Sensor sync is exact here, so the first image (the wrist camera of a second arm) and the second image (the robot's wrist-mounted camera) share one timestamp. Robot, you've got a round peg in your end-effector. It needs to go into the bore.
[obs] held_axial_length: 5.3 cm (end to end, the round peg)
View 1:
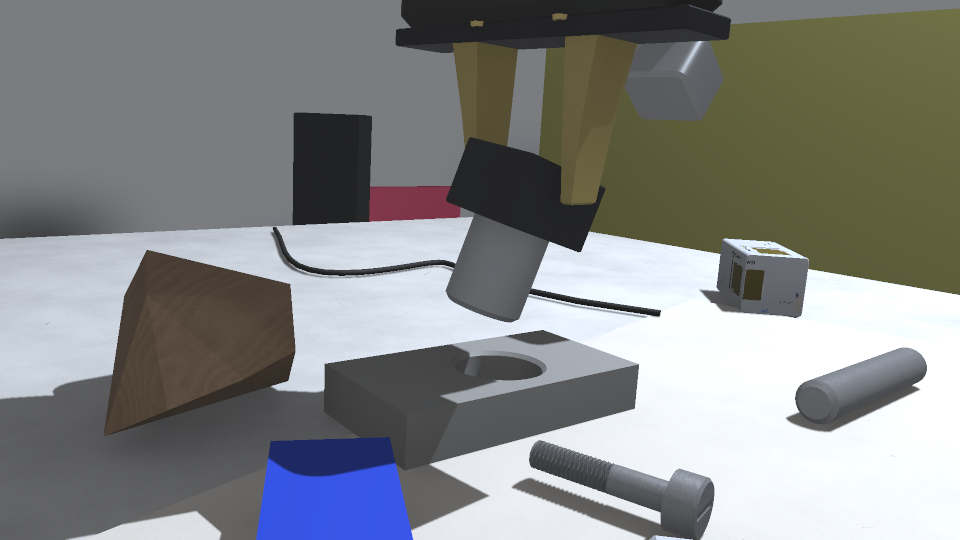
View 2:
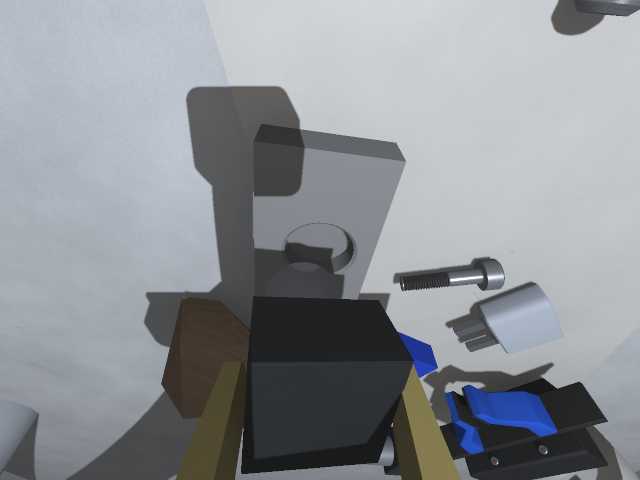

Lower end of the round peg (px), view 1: (480, 309)
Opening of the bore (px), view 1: (498, 364)
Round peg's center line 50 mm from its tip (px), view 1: (534, 168)
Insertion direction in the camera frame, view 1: [-0.06, 0.98, 0.19]
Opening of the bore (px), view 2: (319, 253)
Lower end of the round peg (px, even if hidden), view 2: (300, 290)
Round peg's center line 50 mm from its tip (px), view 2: (321, 411)
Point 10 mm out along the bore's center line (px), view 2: (319, 270)
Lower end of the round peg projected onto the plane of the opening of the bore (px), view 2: (302, 258)
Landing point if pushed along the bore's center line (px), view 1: (477, 360)

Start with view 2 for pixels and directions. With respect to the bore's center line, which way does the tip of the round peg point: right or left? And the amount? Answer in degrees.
Left, 8°

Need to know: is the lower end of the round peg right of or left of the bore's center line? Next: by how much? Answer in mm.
Left, 7.1 mm

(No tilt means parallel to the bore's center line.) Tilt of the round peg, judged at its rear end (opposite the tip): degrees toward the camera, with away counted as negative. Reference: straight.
17°

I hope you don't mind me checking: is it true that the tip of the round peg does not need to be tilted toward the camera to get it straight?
No

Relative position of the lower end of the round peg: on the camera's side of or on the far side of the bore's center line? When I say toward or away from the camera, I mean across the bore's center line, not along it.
Far side

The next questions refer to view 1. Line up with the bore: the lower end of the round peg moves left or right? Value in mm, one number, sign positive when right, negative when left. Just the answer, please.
7.3

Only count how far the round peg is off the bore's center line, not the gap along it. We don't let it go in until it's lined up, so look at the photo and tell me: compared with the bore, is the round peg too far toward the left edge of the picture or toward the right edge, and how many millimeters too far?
Toward the left edge, 7.3 mm
